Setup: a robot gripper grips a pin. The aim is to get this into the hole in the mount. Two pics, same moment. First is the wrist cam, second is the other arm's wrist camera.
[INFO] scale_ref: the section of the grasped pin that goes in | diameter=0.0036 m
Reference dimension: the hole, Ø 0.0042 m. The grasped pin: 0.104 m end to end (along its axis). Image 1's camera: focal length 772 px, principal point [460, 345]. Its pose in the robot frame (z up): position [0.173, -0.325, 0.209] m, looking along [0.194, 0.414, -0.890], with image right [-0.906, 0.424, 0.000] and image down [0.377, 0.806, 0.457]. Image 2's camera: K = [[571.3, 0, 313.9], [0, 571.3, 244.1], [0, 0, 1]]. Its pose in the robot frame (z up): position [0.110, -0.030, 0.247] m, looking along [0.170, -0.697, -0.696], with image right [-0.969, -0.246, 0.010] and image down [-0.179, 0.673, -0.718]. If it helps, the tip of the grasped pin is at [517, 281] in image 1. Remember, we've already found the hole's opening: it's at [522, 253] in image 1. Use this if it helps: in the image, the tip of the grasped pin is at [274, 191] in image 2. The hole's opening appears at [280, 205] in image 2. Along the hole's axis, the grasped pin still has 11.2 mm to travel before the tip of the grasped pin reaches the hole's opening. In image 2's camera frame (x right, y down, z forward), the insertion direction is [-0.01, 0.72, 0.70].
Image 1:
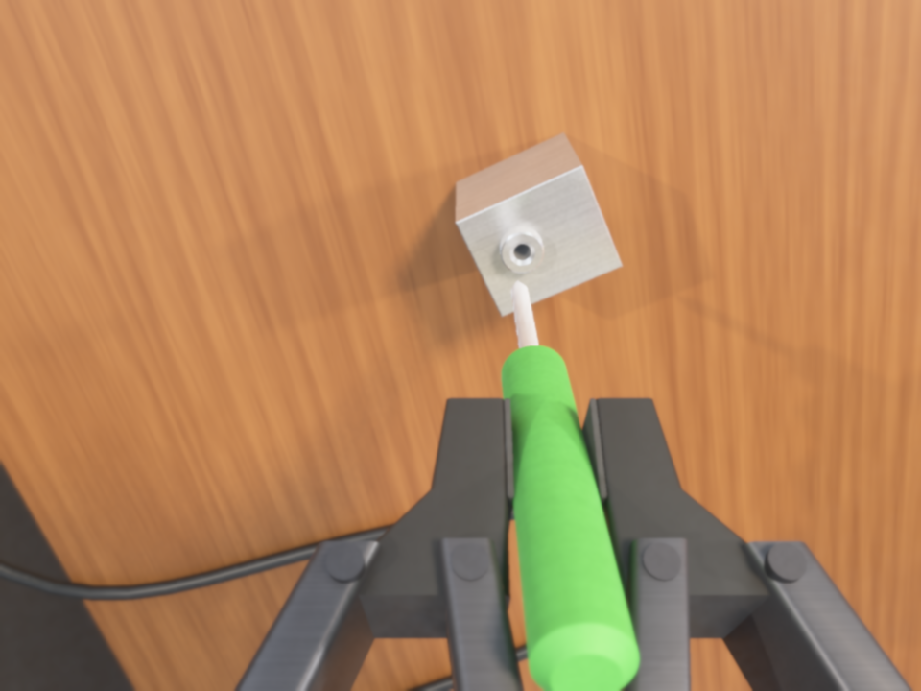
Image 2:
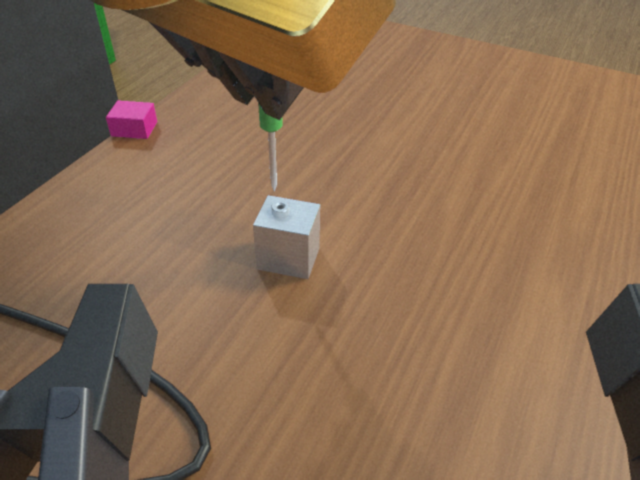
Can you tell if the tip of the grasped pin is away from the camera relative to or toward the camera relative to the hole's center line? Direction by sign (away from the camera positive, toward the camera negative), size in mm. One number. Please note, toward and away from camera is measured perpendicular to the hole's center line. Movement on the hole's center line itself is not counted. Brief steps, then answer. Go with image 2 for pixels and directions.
Image 2: leading end at [274, 191], hole at [280, 205]
Image 1: leading end at [517, 281], hole at [522, 253]
Let g be the gap along the axis, d the offset away from image 2's camera, and s the offset to the right in image 2
s ≈ -3.0 mm
In image 2 it looks 8.2 mm out along the axis: 0.76 g + 0.65 d = 8.2
In image 1 it looks 5.9 mm out along the axis: 0.36 g - 0.8 d - 0.48 s = 5.9
Solving: g = 11.2 mm, d = -0.5 mm
Answer: -0.5
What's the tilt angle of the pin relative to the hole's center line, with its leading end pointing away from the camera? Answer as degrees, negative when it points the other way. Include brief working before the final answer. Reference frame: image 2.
Leading end at [274, 191]
30 mm back along its center line: [271, 144]
If it were straight, that would be at [271, 144]
The difference has a component of 0.0 px toward the camera
At about 1.12 px/mm, that's 0.0 / 1.12 = 0.0 mm
Its tail end leans asin(0.0 / 30) = 0° that way
Answer: 0
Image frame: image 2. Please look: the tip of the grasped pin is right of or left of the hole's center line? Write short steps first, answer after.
Leading end at [274, 191], hole at [280, 205]
Gap along the axis ≈ 11.2 mm
Pushed straight in, it lands at [275, 206]
Its miss has a component of 5.4 px left
Scale that way ≈ 1.79 px/mm
Offset = 5.4 / 1.79 = 3.0 mm
Answer: left
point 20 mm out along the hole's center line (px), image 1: [529, 286]
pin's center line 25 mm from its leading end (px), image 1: [526, 331]
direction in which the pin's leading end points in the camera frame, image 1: [0.00, -0.46, 0.89]
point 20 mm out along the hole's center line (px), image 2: [279, 177]
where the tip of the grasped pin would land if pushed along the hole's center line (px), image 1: [514, 263]
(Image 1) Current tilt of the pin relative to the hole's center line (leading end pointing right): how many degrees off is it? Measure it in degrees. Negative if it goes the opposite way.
0
